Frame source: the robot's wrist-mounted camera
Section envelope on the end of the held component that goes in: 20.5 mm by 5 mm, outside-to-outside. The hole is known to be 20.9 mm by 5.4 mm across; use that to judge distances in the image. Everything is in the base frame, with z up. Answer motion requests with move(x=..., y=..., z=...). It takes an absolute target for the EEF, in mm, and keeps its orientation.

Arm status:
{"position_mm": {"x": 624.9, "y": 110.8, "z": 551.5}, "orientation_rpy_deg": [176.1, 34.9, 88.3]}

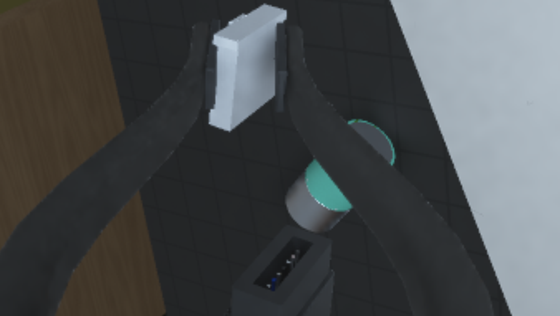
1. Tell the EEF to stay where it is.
move(x=624.9, y=110.8, z=551.5)
